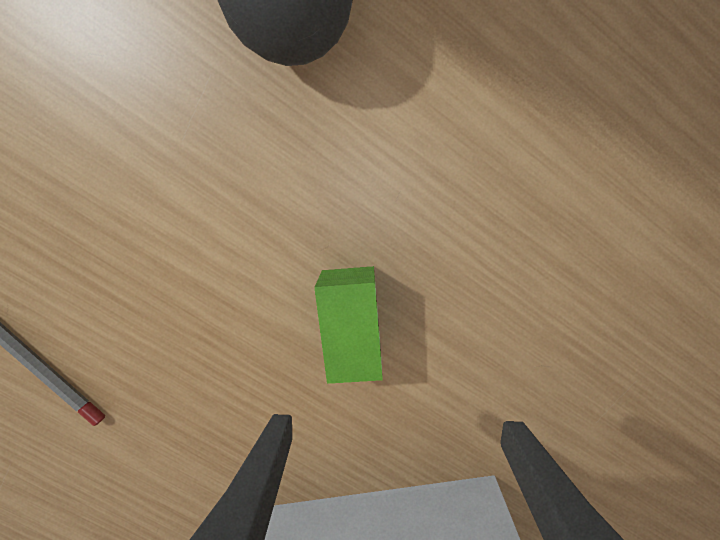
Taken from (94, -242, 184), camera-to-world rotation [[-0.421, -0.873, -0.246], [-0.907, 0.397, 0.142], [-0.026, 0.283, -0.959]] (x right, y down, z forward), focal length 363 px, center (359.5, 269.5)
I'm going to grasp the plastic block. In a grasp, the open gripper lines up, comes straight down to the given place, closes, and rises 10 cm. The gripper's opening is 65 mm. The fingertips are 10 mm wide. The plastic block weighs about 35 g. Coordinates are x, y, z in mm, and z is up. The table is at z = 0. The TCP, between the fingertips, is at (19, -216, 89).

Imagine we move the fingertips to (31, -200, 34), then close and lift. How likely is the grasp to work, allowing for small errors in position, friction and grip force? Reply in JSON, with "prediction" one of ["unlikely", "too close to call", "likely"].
{"prediction": "unlikely"}

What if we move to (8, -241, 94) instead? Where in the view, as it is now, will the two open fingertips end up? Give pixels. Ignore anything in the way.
(379, 437) and (601, 444)

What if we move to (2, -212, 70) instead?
(313, 427) and (487, 433)

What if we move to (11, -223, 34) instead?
(338, 350) and (479, 354)

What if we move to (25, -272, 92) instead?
(456, 350) and (694, 356)

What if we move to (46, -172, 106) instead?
(85, 444) and (327, 452)

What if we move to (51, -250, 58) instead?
(349, 265) and (531, 268)

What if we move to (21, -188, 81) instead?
(221, 430) and (410, 436)

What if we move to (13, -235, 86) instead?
(354, 413) and (561, 419)
